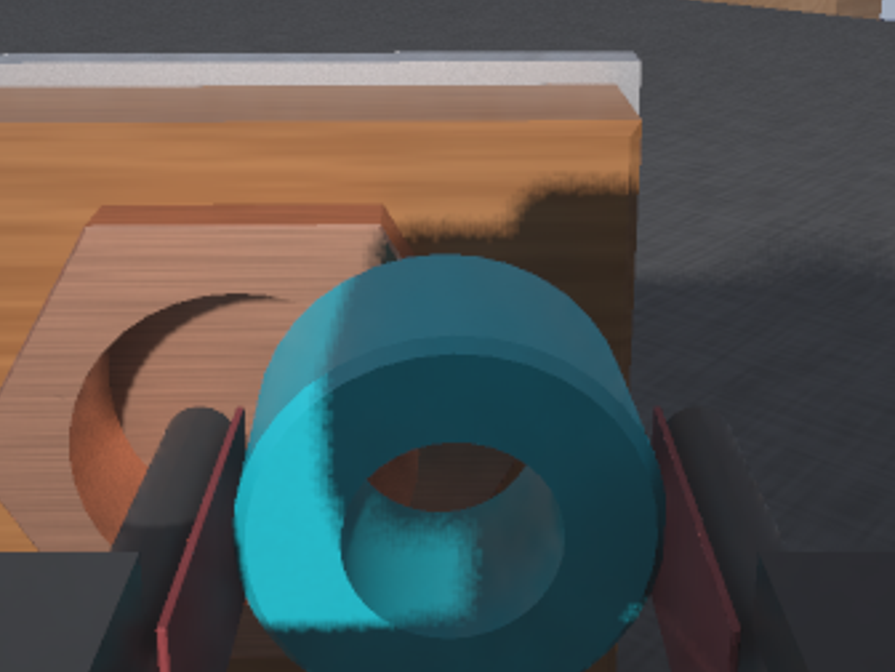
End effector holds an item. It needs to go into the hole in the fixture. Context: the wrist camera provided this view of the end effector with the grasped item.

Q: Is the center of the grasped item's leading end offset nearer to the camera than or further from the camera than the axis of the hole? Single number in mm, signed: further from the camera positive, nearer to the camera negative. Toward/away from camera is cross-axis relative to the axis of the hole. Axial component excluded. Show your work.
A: Leading end at [442, 428], hole at [244, 455]
Gap along the axis ≈ 16.9 mm
Pushed straight in, it lands at [440, 354]
Its miss has a component of 125.3 px nearer to the camera
Scale that way ≈ 8.1 px/mm
Offset = 125.3 / 8.1 = 15.5 mm
Answer: -15.5
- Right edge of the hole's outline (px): [416, 477]
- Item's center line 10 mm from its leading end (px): [447, 483]
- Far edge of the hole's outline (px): [226, 603]
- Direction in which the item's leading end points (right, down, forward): [-0.05, -0.29, 0.96]
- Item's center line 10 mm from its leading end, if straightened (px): [444, 482]
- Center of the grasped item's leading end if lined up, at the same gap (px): [220, 541]
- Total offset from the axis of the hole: 25.4 mm
